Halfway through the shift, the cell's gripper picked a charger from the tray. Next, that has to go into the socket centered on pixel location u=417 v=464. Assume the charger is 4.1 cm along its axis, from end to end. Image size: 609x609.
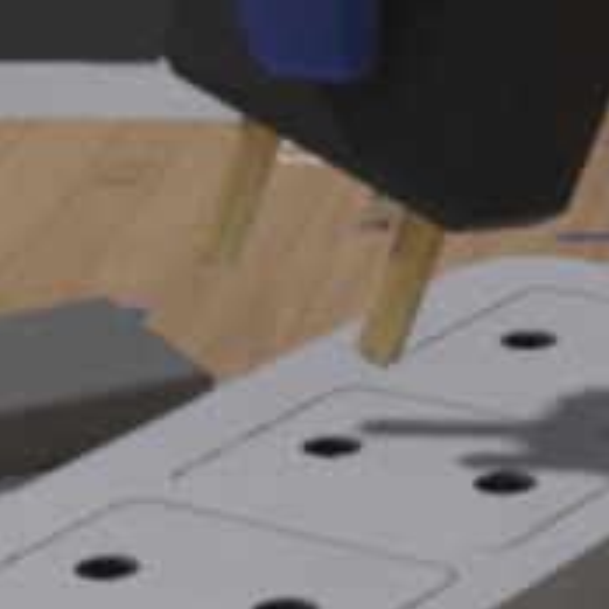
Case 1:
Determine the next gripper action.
Swing the charger's top 22° left, pivoting on its bottom. Move the charger 10.6 mm right and 8.3 mm toward the camera. Then push it straight in.
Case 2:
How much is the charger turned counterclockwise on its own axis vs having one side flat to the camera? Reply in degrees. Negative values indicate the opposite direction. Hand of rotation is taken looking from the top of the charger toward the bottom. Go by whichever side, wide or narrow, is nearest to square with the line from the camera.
-30
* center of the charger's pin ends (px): (294, 309)
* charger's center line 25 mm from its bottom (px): (392, 42)
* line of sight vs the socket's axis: 69°
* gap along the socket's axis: 12.0 mm
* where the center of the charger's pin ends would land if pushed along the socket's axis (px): (299, 437)
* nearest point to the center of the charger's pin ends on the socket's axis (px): (414, 334)
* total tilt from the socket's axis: 22°
